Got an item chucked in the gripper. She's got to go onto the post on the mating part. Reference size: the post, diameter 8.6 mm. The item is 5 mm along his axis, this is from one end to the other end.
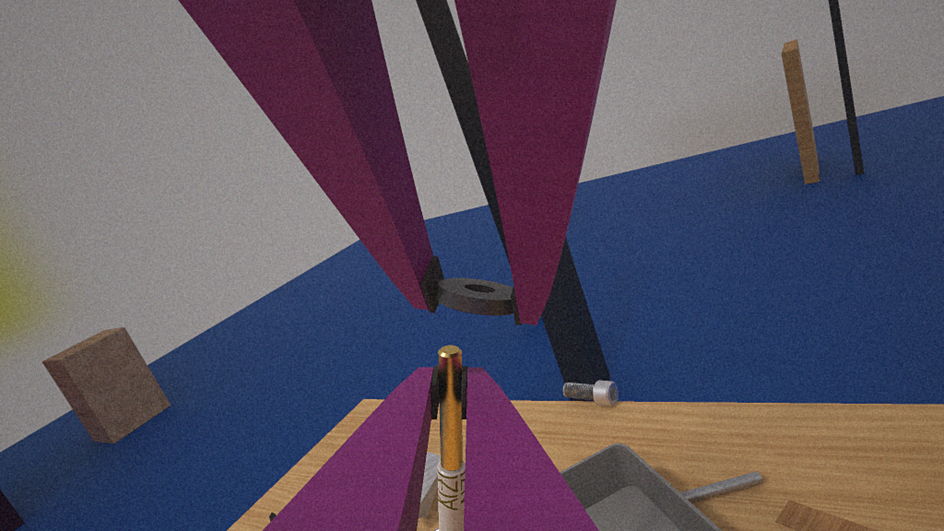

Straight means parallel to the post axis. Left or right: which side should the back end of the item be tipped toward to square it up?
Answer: Left

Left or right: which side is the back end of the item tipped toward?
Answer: Right

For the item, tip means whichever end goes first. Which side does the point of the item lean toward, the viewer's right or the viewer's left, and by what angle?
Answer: The viewer's left, 8°

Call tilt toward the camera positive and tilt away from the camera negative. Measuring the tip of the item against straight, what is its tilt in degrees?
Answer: +8°

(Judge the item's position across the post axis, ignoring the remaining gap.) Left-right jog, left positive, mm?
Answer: 10.0 mm

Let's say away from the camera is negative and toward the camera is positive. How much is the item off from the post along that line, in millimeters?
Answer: -1.4 mm

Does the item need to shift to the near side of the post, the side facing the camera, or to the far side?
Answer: near
